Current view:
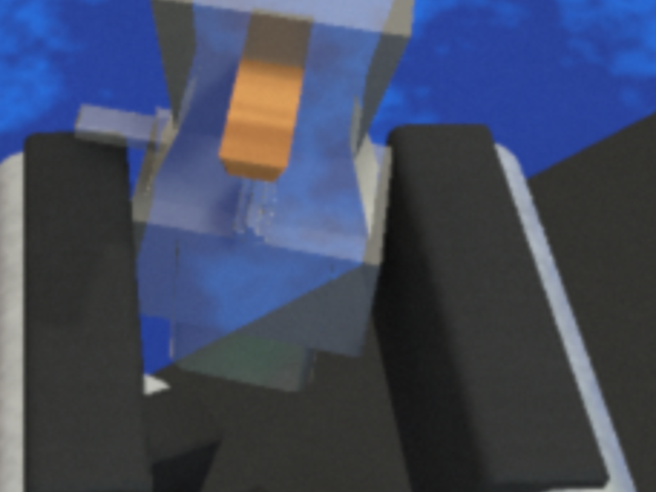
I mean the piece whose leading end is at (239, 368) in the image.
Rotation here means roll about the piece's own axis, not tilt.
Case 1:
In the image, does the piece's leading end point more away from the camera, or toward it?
away

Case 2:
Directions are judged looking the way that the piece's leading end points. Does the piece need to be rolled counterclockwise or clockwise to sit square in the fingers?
counterclockwise
